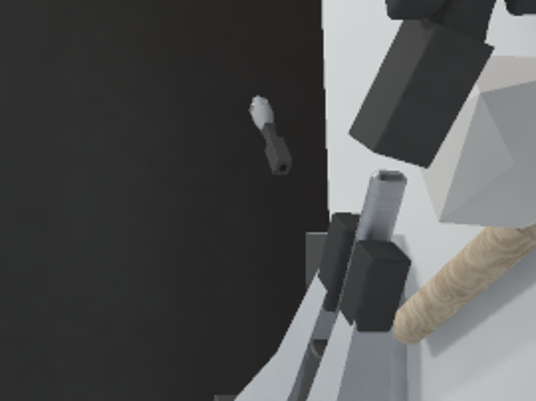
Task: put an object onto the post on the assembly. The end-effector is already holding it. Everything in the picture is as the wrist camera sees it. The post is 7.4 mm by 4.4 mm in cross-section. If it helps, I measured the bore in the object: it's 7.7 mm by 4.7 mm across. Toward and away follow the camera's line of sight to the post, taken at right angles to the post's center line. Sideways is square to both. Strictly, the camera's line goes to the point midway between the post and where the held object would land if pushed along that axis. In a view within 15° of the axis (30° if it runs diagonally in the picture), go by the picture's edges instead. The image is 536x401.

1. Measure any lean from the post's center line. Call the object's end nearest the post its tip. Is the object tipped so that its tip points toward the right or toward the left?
Its tip points toward the left.
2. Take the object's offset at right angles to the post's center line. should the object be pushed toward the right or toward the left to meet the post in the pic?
toward the right
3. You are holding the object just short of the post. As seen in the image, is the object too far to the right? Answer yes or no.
No
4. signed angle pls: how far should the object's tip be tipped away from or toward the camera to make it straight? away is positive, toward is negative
+7°
